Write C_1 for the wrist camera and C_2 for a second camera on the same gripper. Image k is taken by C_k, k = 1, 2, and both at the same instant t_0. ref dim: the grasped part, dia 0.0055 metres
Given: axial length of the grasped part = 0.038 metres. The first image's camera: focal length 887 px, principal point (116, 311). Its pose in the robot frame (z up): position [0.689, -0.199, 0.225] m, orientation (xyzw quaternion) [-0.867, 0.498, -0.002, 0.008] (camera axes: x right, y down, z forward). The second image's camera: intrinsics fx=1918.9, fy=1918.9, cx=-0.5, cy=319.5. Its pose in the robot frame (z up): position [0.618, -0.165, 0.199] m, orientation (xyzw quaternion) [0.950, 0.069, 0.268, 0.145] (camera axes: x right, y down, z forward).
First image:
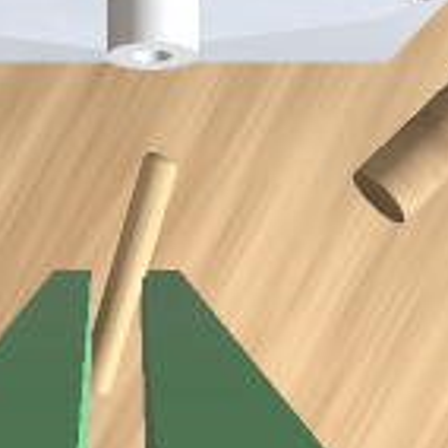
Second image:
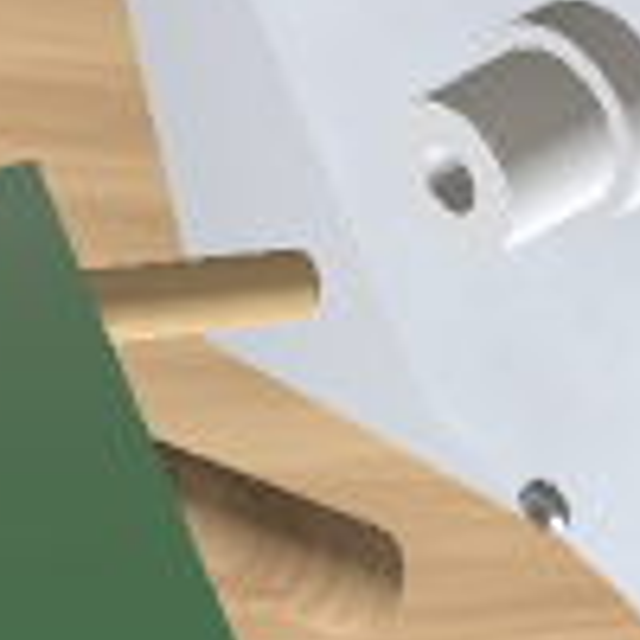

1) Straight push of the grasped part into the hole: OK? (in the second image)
Not yet. Swing the grasped part's rear end 20° toward the bottom of the picture, pivoting on its leading end. Shift the grasped part 1.7 mm toward the top of the picture. Then slide it straight in.
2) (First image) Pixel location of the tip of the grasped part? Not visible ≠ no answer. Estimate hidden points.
(162, 155)
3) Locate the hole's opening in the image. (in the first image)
(152, 56)
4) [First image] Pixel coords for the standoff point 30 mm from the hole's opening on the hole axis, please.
(152, 255)
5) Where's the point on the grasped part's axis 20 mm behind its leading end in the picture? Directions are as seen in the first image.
(124, 282)
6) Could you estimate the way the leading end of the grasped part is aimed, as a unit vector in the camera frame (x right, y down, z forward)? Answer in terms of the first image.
[0.28, -0.94, -0.18]
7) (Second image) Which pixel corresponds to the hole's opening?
(449, 181)
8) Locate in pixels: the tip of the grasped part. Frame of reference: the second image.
(307, 283)
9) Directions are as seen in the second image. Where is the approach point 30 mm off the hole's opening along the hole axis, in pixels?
(137, 348)
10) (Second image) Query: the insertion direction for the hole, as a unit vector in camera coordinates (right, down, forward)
[0.84, -0.43, 0.34]
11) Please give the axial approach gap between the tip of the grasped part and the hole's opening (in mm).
15.1 mm
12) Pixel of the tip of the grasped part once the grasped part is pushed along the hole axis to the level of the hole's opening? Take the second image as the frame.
(459, 200)
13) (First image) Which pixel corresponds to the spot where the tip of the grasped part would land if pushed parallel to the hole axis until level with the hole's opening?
(162, 54)
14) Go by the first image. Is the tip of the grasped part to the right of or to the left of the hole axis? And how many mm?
right, 1.6 mm
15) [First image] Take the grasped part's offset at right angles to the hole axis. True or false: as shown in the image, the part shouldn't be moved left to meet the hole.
False
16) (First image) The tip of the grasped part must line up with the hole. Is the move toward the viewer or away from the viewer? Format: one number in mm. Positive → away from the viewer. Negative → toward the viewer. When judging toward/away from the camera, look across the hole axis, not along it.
0.8
